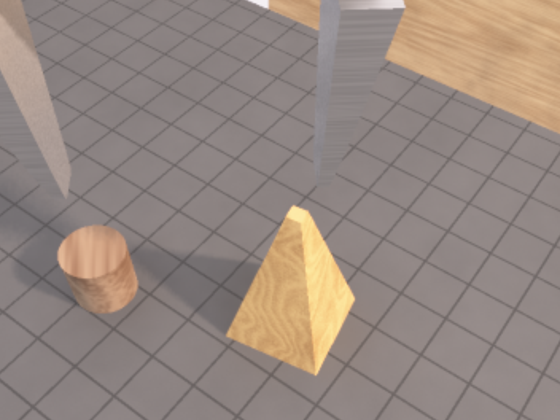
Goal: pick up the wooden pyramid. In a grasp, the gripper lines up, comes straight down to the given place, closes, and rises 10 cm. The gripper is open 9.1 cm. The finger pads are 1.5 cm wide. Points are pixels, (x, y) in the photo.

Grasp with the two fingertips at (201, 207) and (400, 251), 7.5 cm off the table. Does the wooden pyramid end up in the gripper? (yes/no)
yes
